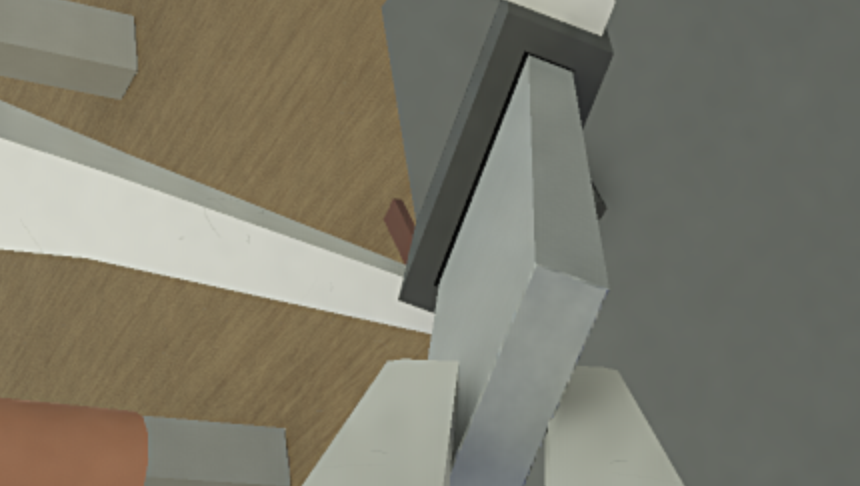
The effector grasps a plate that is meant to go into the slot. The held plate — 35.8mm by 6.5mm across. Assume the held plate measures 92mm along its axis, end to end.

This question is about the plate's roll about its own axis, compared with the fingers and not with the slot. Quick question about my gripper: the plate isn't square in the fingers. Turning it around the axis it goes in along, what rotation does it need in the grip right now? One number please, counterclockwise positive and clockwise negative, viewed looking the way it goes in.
19°
